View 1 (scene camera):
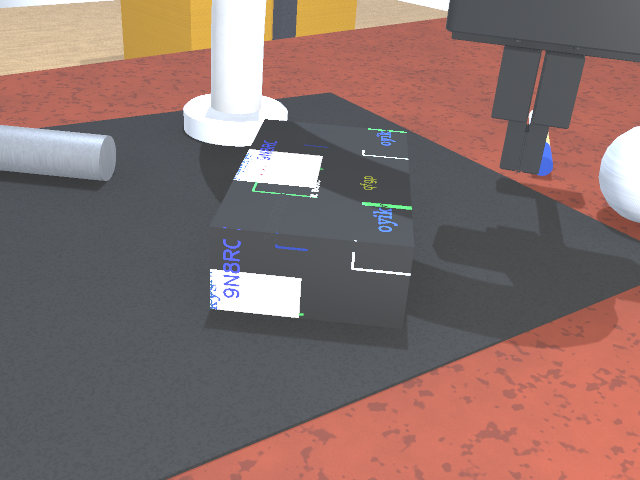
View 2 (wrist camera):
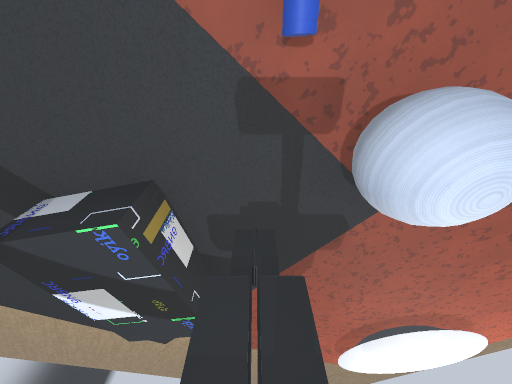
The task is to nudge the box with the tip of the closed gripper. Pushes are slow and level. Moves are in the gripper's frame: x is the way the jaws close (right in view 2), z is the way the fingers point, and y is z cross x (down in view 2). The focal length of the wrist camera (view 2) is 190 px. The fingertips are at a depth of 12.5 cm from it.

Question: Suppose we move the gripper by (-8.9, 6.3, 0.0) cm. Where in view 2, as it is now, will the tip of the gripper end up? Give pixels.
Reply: (148, 287)

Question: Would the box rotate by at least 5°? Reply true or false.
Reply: false

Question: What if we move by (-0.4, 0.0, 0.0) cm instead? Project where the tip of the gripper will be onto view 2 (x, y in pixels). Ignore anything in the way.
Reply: (249, 237)

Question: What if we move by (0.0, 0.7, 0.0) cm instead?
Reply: (254, 244)
